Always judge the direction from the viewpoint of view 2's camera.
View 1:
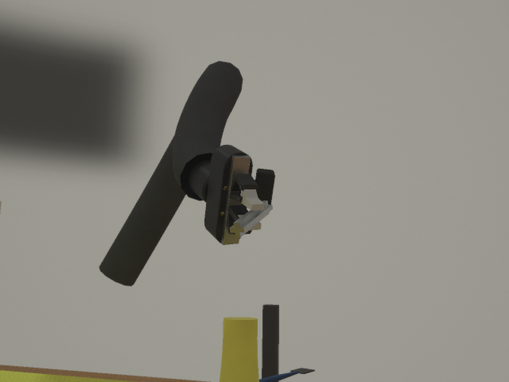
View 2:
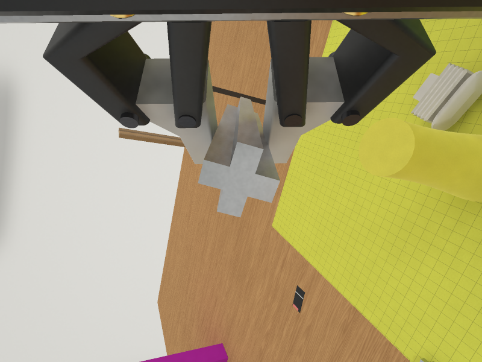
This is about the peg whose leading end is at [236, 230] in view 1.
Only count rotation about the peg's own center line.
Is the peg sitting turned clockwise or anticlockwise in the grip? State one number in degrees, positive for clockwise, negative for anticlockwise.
17
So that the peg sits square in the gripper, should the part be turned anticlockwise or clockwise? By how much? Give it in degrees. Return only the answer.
anticlockwise, 17°
